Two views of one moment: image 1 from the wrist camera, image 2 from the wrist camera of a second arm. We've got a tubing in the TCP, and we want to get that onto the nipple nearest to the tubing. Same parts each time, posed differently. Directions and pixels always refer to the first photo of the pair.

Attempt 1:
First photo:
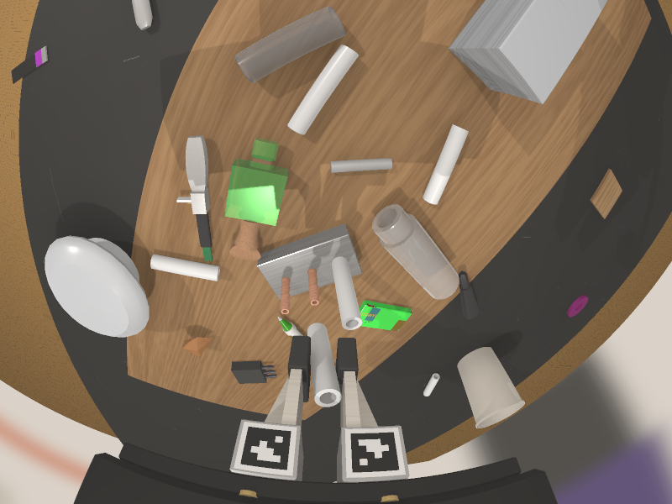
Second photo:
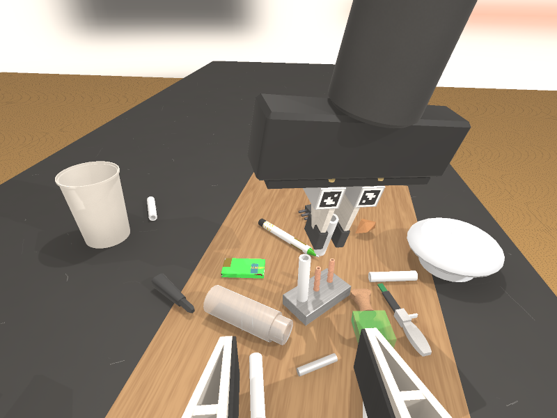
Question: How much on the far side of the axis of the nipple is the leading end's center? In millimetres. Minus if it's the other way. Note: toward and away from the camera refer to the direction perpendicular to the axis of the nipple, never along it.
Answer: +1.2
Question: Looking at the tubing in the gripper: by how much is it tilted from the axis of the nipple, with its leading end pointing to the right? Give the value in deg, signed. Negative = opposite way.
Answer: -2
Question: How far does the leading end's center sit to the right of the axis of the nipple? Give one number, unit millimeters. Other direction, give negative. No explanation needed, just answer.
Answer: -0.1
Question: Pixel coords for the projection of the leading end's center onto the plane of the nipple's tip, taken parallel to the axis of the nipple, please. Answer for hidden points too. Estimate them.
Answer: (314, 304)

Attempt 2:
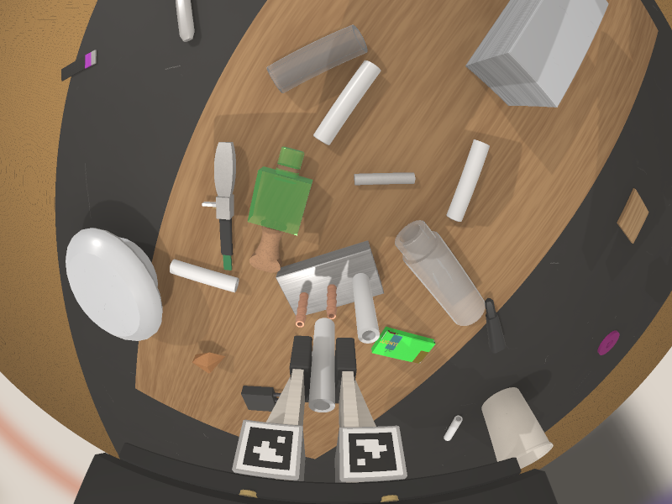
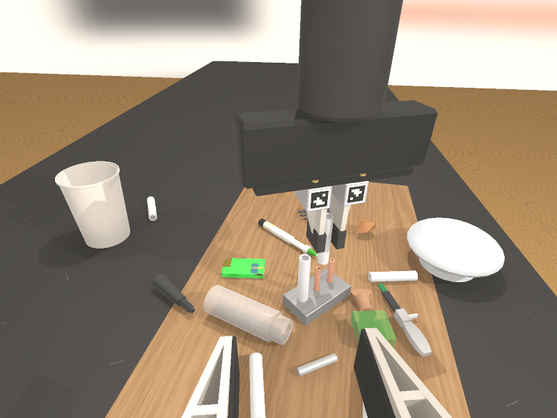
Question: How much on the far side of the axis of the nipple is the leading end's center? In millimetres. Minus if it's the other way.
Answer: -0.2
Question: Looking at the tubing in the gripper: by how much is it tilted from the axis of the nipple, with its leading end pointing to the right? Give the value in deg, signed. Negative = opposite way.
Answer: 0
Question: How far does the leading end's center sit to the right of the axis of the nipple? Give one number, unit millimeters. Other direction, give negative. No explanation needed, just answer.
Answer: -3.0
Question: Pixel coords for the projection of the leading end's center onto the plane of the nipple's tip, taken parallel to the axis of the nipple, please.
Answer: (325, 315)

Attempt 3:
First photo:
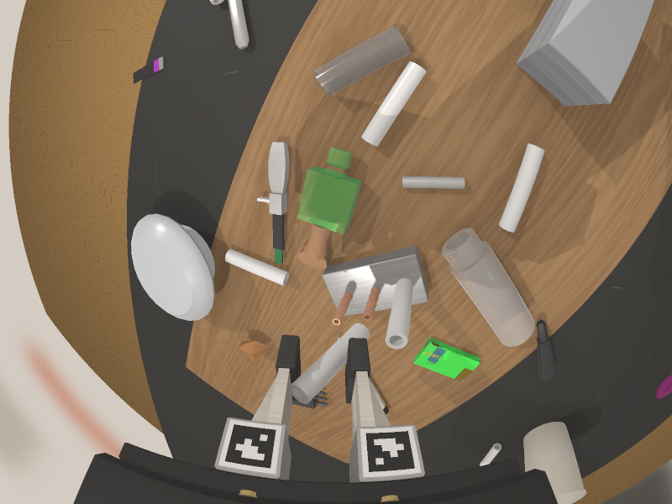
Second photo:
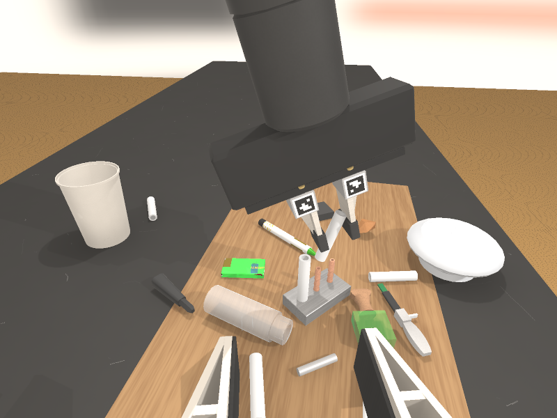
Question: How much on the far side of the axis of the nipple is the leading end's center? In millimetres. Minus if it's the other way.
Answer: +1.5
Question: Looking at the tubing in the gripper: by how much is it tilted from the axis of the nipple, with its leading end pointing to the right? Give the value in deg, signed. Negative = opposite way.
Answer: +18
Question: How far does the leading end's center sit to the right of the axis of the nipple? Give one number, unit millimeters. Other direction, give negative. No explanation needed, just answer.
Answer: -0.8
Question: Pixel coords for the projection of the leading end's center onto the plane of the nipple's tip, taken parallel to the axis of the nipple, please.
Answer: (365, 319)

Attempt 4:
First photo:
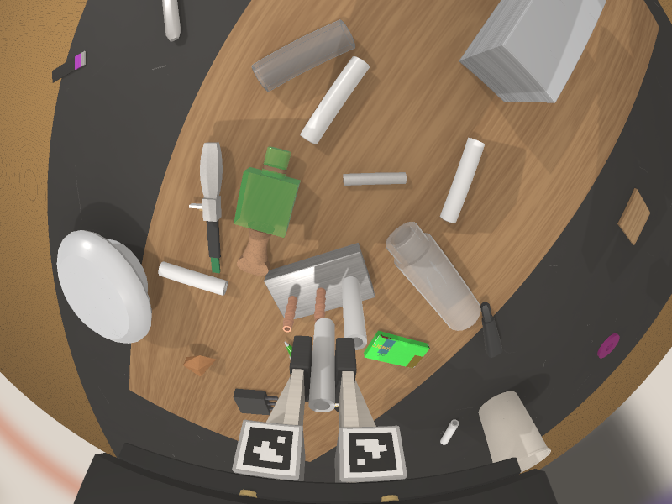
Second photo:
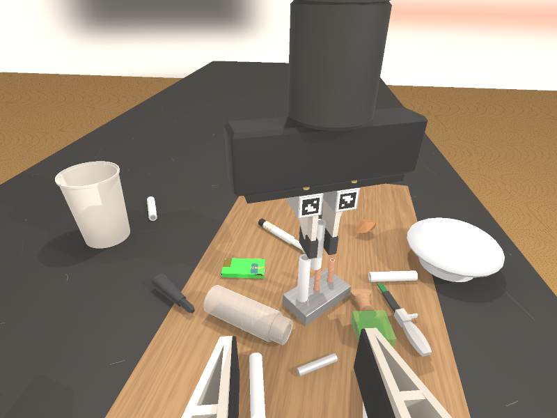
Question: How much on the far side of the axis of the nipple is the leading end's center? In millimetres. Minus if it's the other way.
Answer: +0.3
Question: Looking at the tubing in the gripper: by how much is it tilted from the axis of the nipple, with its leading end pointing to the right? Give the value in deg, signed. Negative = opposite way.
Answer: 0
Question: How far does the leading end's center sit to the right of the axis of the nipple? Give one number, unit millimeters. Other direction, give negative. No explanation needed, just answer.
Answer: +2.6
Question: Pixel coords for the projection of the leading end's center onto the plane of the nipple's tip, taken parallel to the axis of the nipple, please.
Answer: (324, 321)

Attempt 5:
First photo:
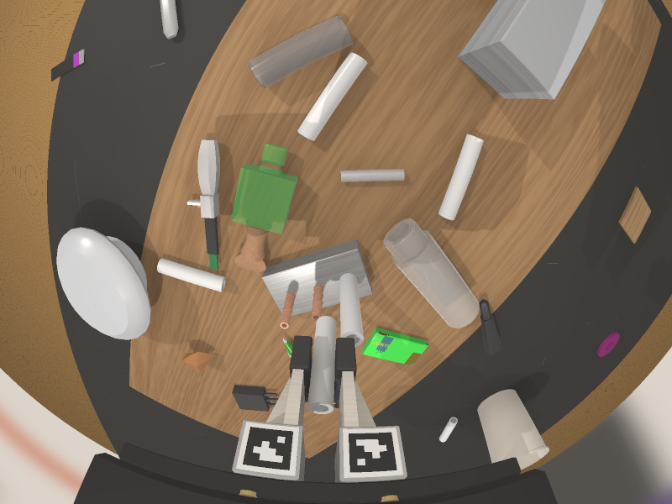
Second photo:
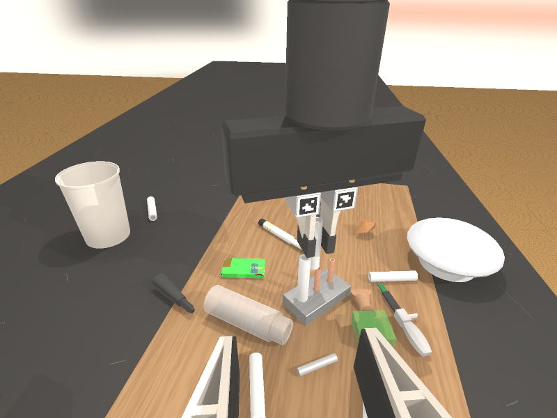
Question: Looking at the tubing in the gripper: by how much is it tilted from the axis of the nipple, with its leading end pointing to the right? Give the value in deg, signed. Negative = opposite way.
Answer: +1
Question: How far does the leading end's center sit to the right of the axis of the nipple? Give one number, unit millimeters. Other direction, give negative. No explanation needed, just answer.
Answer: +4.7
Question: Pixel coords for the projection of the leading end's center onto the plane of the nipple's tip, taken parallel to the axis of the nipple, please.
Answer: (326, 318)

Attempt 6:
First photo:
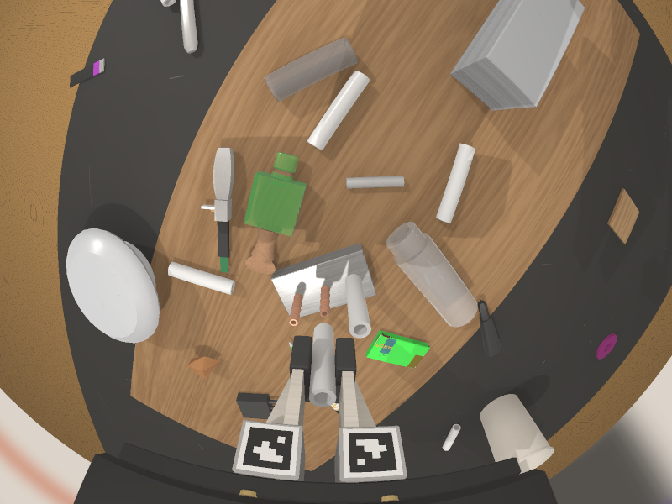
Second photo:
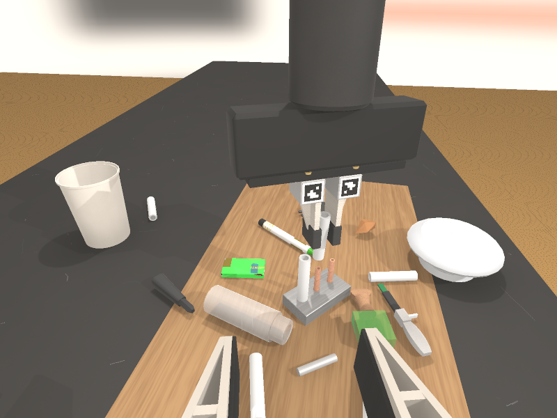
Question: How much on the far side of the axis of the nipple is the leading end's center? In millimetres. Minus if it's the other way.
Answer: +2.9
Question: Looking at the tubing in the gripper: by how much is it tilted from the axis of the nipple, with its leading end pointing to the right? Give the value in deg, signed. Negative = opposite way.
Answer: 0
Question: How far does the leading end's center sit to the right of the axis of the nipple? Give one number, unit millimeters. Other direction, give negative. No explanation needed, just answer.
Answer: -0.1
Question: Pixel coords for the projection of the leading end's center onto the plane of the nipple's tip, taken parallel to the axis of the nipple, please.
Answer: (324, 318)
